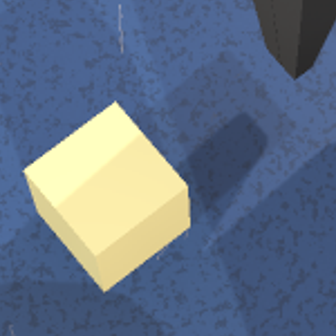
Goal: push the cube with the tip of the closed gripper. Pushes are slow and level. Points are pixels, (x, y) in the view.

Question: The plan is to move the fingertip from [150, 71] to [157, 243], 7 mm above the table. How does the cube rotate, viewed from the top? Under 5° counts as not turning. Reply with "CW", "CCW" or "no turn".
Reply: CW
